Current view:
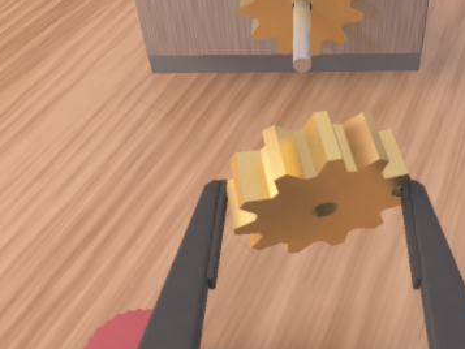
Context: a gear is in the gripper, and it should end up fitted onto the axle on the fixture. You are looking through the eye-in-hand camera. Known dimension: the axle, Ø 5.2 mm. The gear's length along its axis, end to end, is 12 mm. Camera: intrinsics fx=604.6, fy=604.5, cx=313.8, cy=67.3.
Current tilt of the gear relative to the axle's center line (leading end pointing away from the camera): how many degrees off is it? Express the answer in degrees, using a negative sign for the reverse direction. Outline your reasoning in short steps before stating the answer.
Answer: Leading end at [311, 164]
10 mm back along its center line: [322, 202]
If it were straight, that would be at [312, 198]
The difference has a component of 5.0 px away from the camera
At about 2.88 px/mm, that's 5.0 / 2.88 = 1.7 mm
Its tail end leans asin(1.7 / 10) = 10° that way, so its leading end points towards the camera
Answer: -10
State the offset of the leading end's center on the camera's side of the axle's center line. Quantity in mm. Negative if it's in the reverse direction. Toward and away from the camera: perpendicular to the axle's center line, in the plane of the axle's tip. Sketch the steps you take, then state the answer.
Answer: Leading end at [311, 164], axle at [302, 65]
Gap along the axis ≈ 38.3 mm
Pushed straight on, it lands at [310, 61]
Its miss has a component of 3.5 px towards the camera
Scale that way ≈ 2.76 px/mm
Offset = 3.5 / 2.76 = 1.3 mm
Answer: 1.3
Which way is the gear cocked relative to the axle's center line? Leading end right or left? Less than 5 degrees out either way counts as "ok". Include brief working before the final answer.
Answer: Leading end at [311, 164]
10 mm back along its center line: [322, 202]
If it were straight, that would be at [312, 198]
The difference has a component of 10.2 px right
At about 4.53 px/mm, that's 10.2 / 4.53 = 2.3 mm
Its tail end leans asin(2.3 / 10) = 13° that way, so its leading end points left
Answer: left
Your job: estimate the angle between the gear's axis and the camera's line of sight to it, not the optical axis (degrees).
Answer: 60 degrees
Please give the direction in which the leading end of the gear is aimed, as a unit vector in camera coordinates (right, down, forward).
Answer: [-0.24, -0.74, 0.63]
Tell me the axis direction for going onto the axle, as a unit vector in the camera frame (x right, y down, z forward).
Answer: [-0.01, -0.63, 0.77]
